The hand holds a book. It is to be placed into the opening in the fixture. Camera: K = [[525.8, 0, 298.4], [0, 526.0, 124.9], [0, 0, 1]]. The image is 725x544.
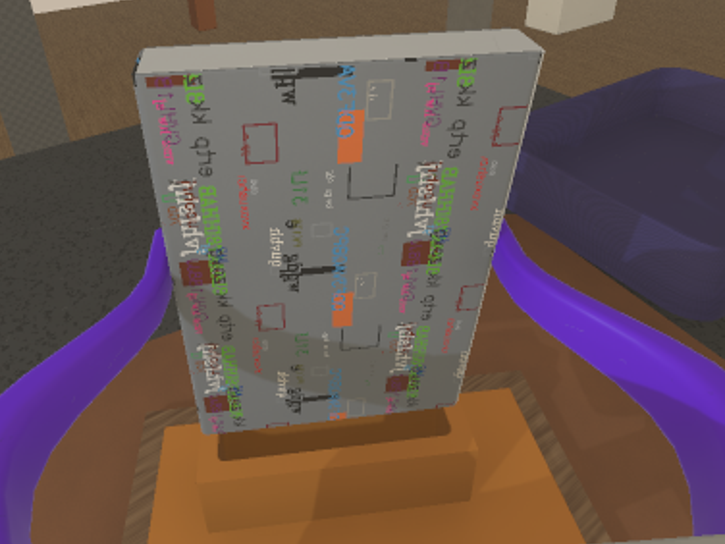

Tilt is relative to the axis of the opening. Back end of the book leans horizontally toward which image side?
Right
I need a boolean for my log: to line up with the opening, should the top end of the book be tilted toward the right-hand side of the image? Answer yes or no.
no
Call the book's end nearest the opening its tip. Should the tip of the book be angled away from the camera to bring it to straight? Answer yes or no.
no
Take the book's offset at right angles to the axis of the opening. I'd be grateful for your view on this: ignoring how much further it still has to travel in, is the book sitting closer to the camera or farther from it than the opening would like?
closer
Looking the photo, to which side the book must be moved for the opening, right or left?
Right
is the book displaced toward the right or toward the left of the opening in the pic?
toward the left
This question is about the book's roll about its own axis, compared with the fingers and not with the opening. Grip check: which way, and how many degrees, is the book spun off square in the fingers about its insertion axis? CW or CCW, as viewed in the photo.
CCW 3°
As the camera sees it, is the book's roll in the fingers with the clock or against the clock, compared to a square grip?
against the clock
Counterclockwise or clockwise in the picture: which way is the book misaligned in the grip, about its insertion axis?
counterclockwise
